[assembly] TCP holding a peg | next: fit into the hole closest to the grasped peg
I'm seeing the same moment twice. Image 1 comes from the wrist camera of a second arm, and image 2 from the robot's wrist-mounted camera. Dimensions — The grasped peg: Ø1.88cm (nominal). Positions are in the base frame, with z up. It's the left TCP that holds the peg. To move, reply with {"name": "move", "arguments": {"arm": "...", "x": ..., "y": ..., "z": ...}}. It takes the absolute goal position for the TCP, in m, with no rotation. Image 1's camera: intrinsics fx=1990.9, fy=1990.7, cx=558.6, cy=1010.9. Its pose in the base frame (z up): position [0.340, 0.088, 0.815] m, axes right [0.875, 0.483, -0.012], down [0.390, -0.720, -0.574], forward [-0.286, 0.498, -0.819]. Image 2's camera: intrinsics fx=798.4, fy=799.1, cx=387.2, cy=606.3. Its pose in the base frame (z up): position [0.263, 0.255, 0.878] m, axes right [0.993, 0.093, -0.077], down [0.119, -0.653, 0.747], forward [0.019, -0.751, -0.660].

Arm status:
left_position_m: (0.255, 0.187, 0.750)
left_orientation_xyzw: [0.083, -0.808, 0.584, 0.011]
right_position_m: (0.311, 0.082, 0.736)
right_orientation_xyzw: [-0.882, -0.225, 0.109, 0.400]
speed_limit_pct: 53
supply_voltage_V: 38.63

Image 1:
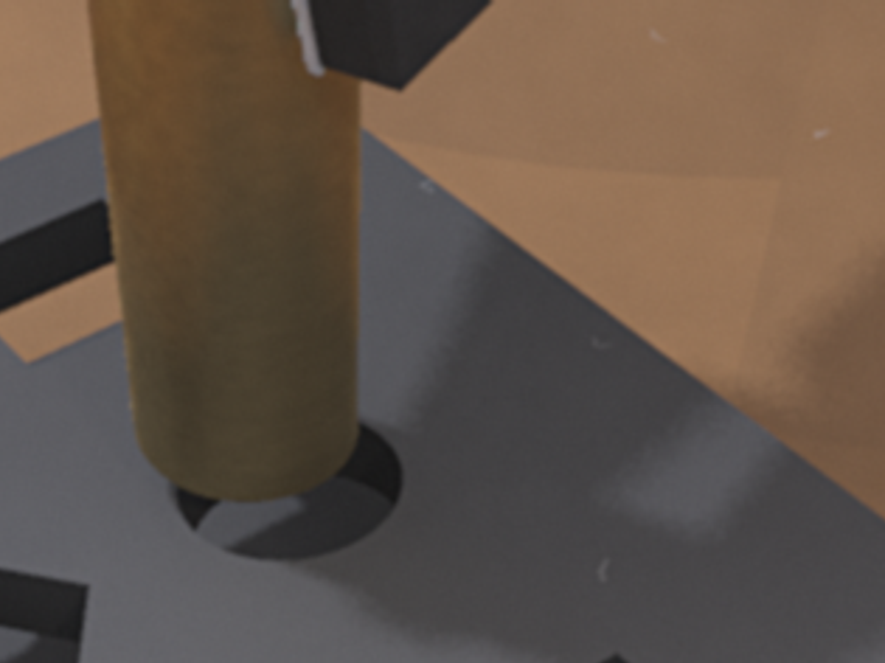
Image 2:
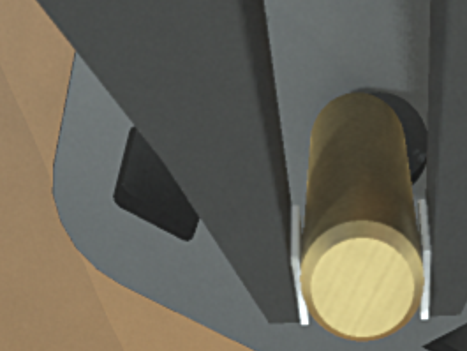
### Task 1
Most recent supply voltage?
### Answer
38.63 V
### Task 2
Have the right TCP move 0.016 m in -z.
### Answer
{"name": "move", "arguments": {"arm": "right", "x": 0.311, "y": 0.082, "z": 0.720}}
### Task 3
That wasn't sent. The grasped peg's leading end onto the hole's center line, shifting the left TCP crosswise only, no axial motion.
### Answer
{"name": "move", "arguments": {"arm": "left", "x": 0.260, "y": 0.186, "z": 0.750}}
